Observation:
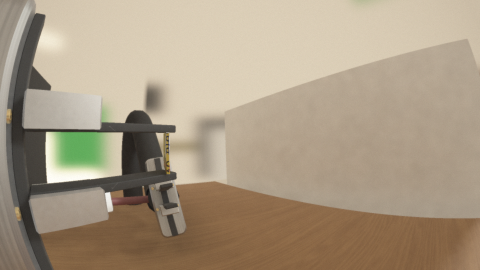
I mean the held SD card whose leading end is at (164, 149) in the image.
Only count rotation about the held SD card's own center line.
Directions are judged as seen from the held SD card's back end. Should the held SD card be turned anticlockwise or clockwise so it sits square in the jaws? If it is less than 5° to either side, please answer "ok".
ok
